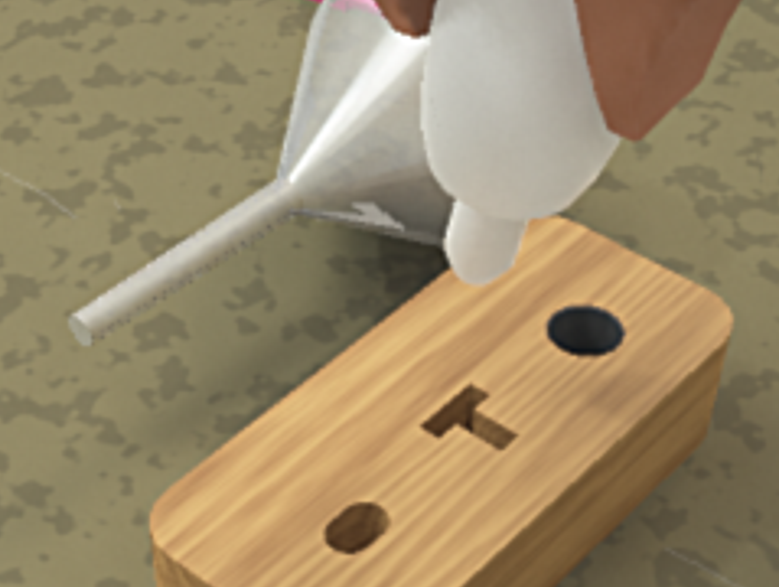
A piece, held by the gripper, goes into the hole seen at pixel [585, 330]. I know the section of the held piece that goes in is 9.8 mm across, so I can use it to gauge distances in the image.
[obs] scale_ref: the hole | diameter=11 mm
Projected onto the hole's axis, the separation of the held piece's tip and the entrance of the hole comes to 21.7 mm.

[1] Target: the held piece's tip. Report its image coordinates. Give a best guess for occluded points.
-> x=474, y=269

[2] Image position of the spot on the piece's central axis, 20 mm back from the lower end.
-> x=507, y=160

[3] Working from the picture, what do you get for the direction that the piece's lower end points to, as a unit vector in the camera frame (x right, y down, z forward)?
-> [-0.11, 0.58, 0.81]

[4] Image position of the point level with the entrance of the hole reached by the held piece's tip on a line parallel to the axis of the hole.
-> x=464, y=385

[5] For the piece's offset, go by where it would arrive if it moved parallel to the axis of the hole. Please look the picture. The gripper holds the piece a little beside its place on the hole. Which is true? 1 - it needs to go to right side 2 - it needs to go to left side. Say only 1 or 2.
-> 1

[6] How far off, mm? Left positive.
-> 16.5 mm

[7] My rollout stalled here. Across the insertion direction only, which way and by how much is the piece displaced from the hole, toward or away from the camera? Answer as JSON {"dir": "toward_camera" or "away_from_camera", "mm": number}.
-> {"dir": "toward_camera", "mm": 14.5}

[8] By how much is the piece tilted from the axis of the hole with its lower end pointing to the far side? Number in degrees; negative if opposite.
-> 6

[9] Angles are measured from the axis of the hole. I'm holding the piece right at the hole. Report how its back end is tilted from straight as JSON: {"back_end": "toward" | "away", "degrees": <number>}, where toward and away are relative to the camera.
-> {"back_end": "toward", "degrees": 6}

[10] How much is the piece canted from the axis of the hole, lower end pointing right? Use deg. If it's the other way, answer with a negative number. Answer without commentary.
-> -9

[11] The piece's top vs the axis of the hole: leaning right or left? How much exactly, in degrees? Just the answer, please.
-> 9° right
